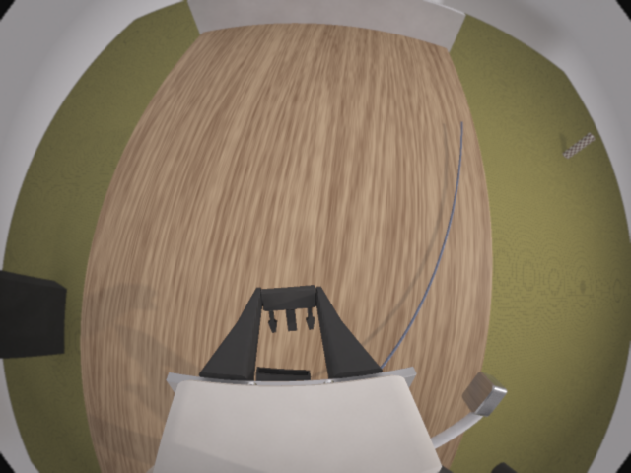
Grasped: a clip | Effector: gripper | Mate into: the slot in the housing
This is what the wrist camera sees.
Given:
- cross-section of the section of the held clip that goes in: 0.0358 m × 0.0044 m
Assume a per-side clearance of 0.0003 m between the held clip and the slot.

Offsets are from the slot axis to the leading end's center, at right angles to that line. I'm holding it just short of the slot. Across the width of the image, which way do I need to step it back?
To the left.

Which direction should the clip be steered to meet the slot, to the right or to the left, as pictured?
It should be steered to the left.

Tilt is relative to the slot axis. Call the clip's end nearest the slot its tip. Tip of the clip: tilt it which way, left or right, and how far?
11° to the left

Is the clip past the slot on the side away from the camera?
Yes

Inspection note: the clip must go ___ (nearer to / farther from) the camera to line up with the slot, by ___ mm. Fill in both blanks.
Nearer to, 25.4 mm

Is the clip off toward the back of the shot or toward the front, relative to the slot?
Toward the back
